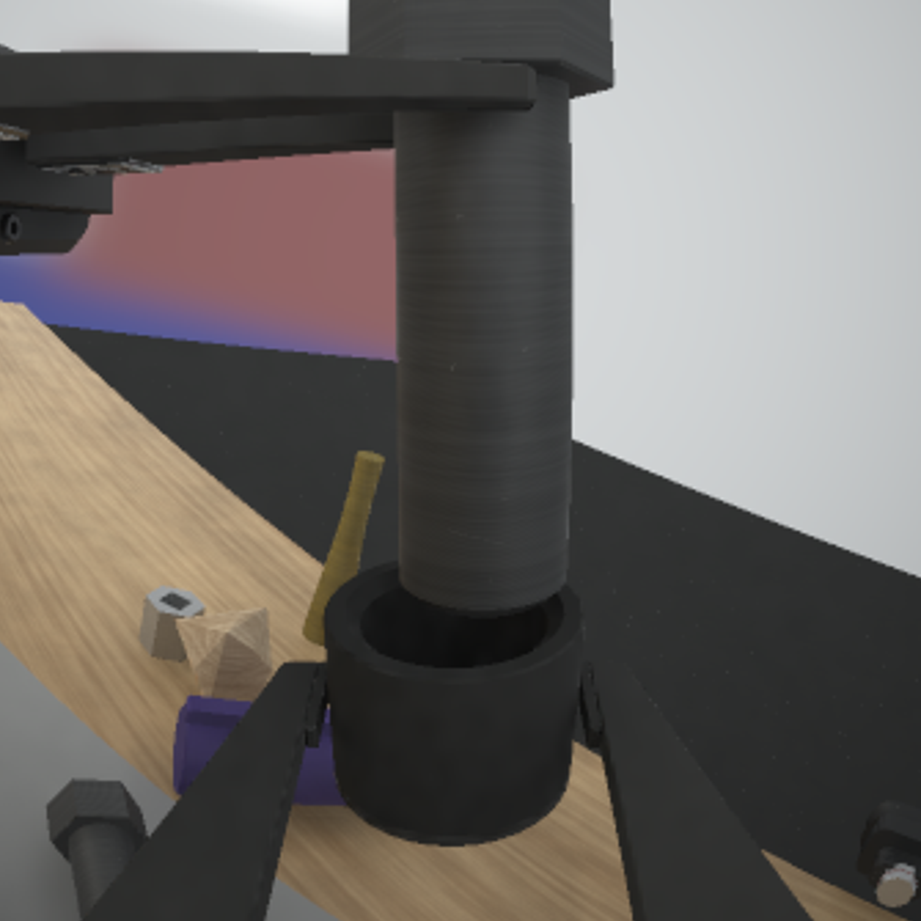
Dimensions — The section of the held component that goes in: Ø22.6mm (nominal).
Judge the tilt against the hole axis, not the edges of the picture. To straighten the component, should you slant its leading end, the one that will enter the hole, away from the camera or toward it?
away
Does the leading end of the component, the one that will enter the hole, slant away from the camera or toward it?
toward
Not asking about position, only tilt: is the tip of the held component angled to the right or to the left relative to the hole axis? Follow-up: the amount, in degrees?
0°
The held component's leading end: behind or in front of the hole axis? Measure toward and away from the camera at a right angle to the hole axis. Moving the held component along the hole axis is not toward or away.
Behind
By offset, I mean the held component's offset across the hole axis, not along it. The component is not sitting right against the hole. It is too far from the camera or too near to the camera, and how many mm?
Too far from the camera, by 4.0 mm.
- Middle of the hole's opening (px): [454, 608]
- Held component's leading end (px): [482, 587]
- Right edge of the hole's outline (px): [548, 607]
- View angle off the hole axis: 60°
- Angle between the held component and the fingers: 90°
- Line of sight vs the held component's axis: 65°
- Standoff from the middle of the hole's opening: 1.1 mm
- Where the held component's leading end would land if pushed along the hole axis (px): [482, 594]
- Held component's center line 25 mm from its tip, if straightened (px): [484, 413]
